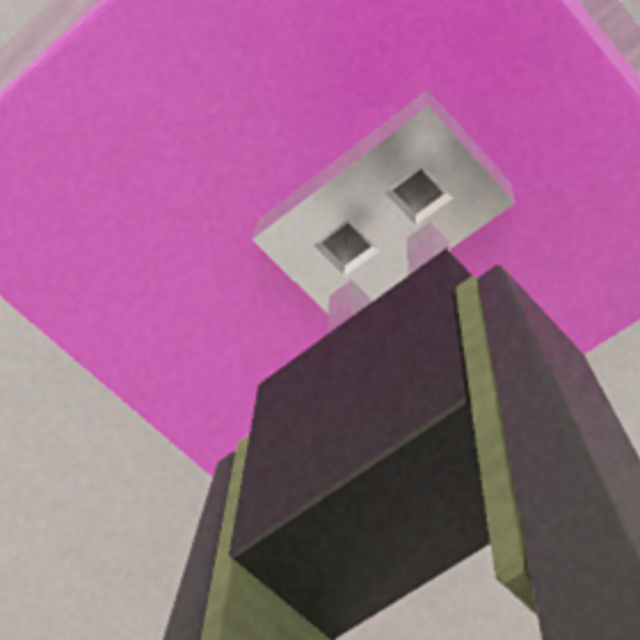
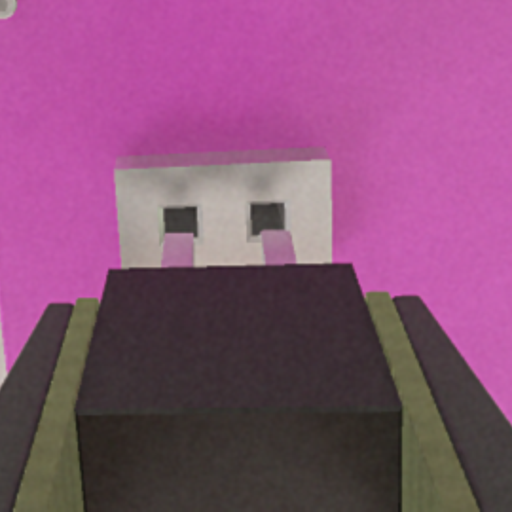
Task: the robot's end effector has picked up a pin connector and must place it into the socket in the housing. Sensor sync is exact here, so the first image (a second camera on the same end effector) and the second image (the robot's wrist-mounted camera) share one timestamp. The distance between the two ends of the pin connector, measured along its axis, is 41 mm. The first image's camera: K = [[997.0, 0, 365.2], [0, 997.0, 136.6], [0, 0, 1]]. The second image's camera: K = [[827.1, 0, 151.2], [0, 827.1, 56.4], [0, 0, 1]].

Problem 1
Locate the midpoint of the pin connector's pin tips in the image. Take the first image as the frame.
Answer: (388, 269)

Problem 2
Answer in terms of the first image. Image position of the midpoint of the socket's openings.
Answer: (381, 221)

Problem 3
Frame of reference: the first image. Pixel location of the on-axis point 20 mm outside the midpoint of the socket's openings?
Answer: (377, 313)

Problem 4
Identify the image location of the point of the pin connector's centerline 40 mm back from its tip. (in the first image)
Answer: (394, 524)

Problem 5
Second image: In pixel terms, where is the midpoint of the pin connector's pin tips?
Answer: (227, 245)

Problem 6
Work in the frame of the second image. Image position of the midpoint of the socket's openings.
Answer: (224, 223)

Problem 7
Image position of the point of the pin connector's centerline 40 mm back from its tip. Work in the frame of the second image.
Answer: (238, 477)

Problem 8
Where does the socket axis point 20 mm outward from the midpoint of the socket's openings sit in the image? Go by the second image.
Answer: (234, 299)

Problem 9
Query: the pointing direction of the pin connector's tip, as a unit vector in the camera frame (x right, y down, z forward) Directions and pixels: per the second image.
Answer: [0.07, -0.24, 0.97]

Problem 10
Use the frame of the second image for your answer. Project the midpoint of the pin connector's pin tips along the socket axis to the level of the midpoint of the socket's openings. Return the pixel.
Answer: (223, 213)

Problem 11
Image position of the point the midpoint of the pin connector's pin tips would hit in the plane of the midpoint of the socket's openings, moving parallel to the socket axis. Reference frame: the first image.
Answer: (389, 229)

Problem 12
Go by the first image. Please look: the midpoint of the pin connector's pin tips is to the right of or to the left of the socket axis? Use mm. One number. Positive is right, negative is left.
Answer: +1

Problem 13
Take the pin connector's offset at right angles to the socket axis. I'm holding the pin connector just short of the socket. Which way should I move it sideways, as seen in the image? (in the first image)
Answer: Left.

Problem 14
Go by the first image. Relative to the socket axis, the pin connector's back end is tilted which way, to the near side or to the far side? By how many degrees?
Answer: near side, 1°

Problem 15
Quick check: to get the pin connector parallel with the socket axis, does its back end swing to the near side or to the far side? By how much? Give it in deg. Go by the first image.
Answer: far side, 1°

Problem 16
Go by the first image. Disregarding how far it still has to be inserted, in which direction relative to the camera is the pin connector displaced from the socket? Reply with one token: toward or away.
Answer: away

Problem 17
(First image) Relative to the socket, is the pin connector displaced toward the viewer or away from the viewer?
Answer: Away from the viewer

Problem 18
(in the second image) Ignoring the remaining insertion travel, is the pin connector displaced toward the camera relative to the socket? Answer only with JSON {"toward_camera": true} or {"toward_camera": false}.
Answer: {"toward_camera": true}

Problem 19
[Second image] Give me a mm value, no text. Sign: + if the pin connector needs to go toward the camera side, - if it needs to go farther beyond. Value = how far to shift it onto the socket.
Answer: -1
